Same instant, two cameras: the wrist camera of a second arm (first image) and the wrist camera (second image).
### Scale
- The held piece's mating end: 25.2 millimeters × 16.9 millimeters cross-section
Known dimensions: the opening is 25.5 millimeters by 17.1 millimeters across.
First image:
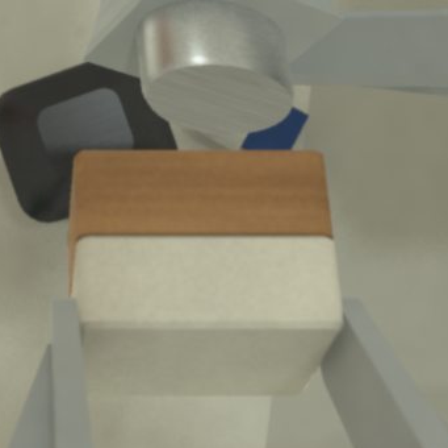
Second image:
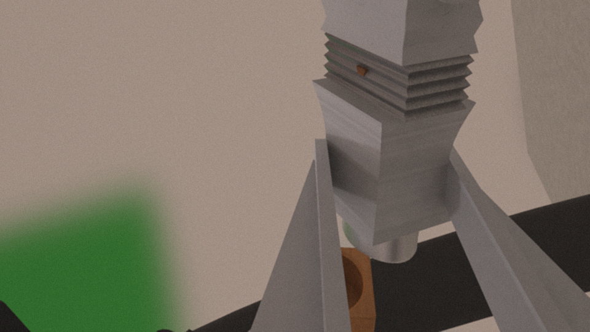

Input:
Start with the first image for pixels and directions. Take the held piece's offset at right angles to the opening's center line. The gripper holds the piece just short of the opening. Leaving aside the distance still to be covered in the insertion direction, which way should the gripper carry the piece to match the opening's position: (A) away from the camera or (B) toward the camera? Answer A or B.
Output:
B
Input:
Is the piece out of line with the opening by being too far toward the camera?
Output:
No
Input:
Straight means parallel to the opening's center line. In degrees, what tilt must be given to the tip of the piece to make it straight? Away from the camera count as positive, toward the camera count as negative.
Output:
-2°
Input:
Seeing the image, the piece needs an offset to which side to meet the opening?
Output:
The left
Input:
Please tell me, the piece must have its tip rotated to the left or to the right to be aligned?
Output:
To the left.
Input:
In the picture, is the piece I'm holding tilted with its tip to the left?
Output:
No
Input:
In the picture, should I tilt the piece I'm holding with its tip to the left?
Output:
Yes
